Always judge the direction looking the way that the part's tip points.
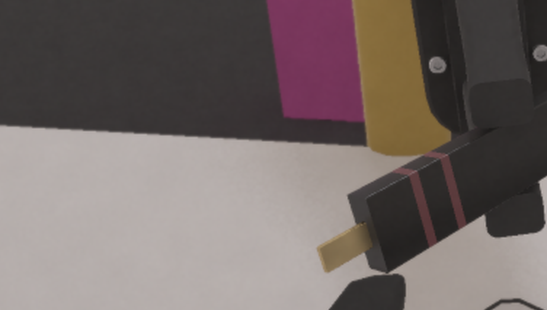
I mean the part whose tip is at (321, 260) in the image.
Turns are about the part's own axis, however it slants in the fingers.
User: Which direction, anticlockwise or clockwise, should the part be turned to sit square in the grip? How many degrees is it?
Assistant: Anticlockwise, 9°
